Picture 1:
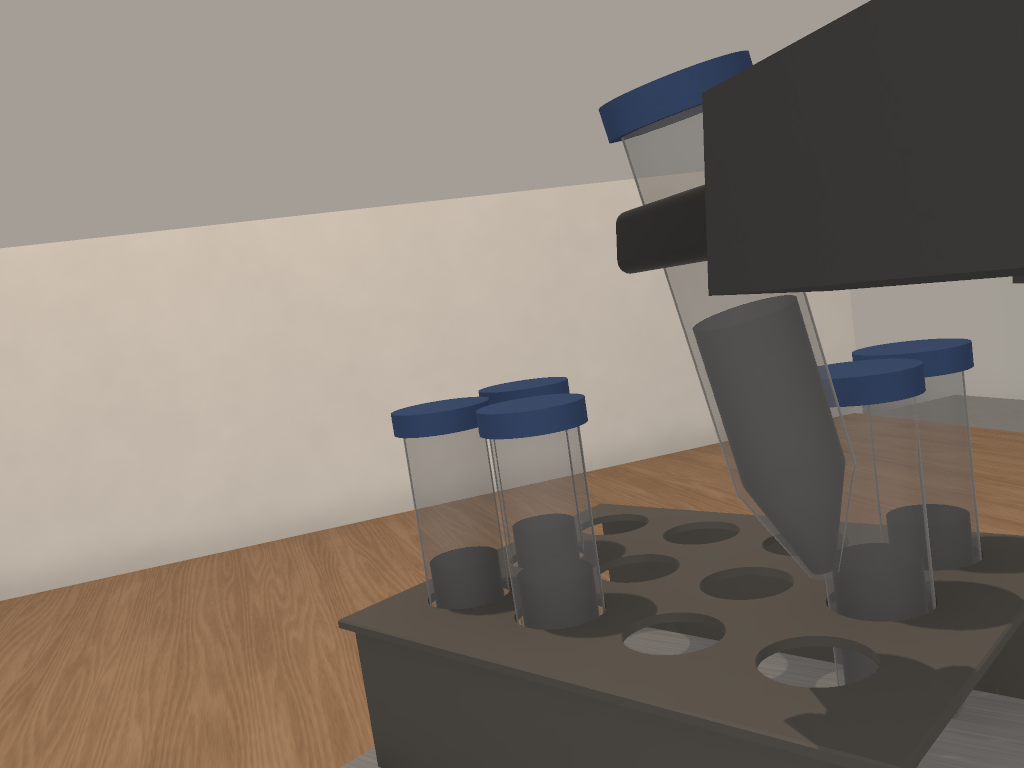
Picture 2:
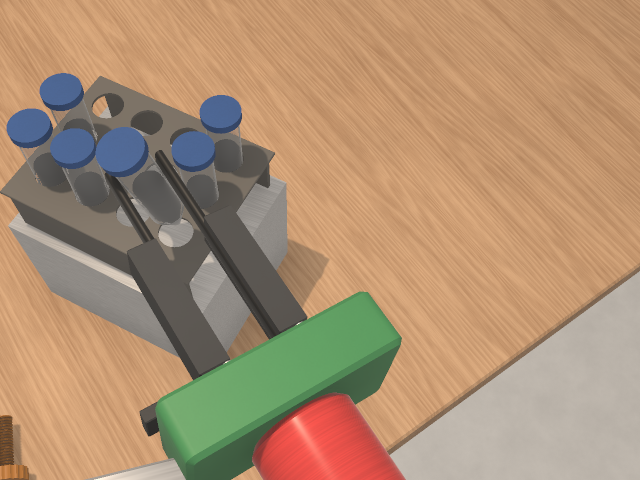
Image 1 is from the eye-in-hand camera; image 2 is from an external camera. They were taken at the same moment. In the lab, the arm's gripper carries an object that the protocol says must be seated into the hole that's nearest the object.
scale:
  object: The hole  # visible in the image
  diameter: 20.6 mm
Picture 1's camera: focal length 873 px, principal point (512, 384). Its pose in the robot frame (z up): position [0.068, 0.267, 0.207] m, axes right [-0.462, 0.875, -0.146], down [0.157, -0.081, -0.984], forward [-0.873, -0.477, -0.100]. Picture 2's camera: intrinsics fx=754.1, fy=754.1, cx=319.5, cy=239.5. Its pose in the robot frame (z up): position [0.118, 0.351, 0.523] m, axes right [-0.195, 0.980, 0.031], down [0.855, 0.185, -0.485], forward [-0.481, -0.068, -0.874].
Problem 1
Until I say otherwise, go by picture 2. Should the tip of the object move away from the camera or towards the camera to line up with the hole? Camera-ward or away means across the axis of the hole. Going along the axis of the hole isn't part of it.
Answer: away

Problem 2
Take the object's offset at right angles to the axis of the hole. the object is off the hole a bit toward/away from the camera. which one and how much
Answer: toward, 3.3 mm

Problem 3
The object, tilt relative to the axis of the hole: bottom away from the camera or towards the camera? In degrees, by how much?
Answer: away, 4°
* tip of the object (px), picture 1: (824, 572)
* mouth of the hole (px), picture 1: (815, 660)
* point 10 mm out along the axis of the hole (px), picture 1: (809, 605)
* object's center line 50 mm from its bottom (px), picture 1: (737, 291)
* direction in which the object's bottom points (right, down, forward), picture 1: [0.33, 0.93, 0.16]
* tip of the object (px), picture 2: (176, 221)
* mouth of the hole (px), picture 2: (175, 231)
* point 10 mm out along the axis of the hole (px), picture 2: (173, 223)
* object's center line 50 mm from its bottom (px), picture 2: (145, 181)
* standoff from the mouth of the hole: 16.6 mm
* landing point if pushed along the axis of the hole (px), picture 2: (180, 235)
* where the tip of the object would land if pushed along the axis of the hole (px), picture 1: (834, 666)
